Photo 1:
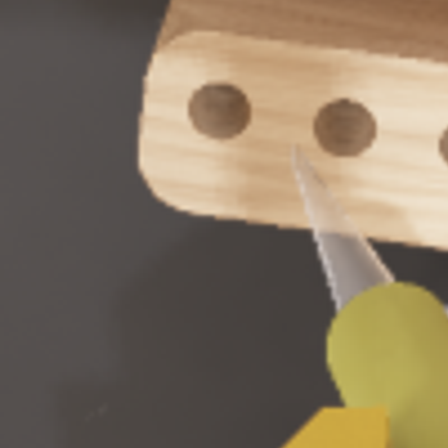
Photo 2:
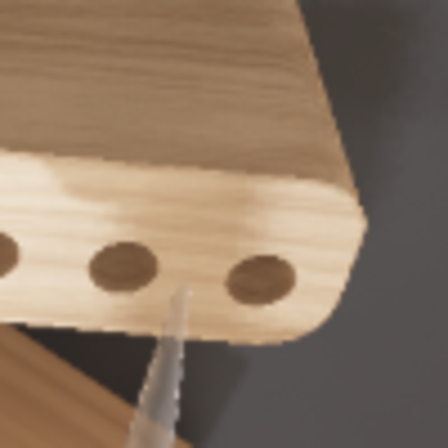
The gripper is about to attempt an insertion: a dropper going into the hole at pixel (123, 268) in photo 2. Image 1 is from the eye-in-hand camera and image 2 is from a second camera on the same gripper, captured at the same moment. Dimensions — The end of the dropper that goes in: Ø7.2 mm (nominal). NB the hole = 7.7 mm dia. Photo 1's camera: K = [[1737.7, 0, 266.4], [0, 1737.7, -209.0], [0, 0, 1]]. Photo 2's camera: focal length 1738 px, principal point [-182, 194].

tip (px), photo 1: [294, 150]
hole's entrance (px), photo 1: [345, 128]
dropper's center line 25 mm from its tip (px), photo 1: [343, 250]
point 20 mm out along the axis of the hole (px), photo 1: [339, 213]
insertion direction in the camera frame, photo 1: [0.07, -0.27, 0.96]
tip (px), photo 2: [183, 288]
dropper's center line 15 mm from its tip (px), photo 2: [160, 393]
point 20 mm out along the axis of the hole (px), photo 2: [143, 404]
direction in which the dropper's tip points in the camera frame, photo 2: [0.29, -0.66, 0.69]
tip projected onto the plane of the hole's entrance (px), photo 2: [178, 261]
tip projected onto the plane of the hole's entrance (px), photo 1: [296, 134]
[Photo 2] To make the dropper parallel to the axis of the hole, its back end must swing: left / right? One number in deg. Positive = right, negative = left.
15.6
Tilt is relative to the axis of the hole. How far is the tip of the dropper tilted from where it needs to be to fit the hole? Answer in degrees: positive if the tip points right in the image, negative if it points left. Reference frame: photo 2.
+15.6°
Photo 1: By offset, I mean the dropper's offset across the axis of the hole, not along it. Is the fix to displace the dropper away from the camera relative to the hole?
No
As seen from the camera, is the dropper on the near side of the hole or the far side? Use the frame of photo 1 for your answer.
far
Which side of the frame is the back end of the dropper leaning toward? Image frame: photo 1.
Right
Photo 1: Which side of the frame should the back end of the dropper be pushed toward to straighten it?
Left
